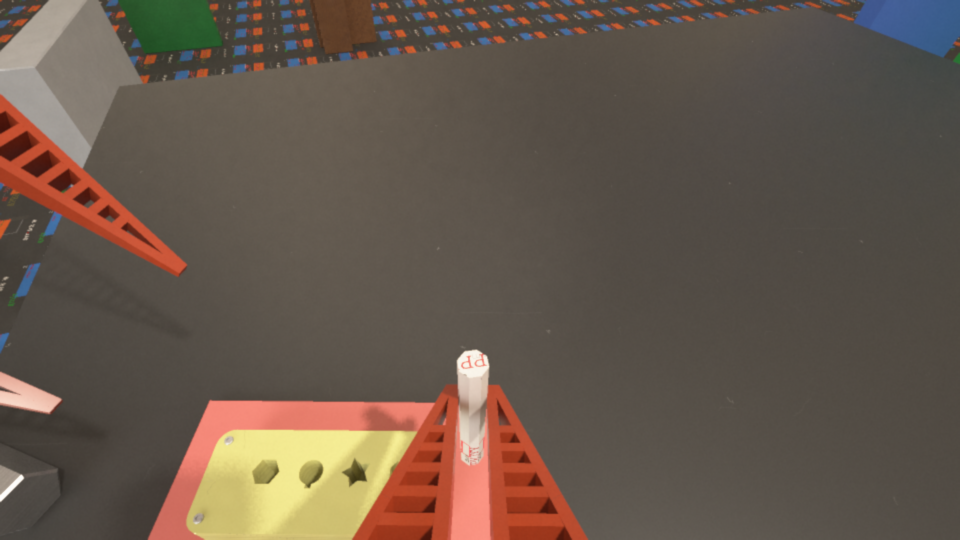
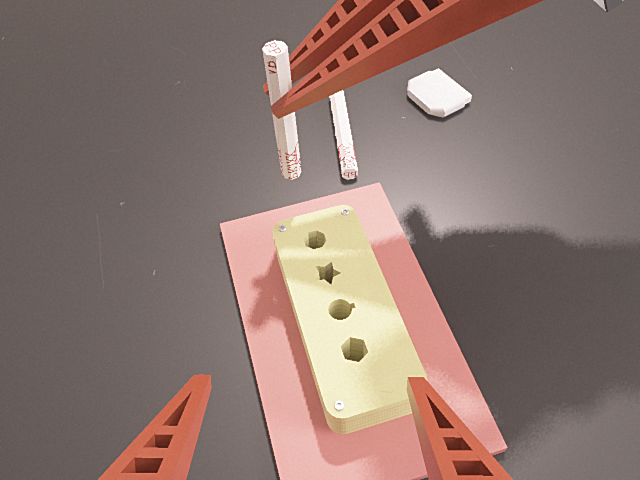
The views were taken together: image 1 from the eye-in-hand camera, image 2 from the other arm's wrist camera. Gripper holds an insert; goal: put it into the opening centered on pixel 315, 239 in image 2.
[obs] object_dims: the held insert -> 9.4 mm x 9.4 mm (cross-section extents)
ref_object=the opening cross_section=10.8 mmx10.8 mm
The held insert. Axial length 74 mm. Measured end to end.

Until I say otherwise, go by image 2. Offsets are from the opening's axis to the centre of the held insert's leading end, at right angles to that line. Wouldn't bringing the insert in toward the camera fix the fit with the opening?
Yes
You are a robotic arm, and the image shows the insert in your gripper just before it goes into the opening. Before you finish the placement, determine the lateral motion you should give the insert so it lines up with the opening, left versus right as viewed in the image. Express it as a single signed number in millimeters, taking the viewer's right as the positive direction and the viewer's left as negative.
+8.0 mm
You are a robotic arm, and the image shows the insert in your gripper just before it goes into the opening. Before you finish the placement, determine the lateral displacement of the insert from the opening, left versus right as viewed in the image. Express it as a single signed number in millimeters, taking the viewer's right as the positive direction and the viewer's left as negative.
-8.0 mm
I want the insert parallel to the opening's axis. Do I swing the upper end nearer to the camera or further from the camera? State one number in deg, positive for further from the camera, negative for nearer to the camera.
0
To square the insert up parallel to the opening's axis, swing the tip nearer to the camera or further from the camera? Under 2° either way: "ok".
ok
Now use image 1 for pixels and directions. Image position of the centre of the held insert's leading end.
[471, 453]
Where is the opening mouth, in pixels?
[401, 472]
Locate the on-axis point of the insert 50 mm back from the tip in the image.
[472, 399]
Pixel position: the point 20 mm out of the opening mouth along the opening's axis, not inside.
[396, 456]
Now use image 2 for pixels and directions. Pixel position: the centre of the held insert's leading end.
[291, 172]
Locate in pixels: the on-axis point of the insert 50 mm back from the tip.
[281, 94]
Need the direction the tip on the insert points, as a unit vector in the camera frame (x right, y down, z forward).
[0.05, 0.59, 0.80]
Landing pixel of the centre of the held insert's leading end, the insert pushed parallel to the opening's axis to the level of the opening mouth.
[294, 194]
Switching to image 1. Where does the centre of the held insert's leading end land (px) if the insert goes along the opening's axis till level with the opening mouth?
[471, 468]
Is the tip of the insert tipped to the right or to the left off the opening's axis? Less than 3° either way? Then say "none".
none
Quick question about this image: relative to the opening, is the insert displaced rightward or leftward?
It's displaced rightward.
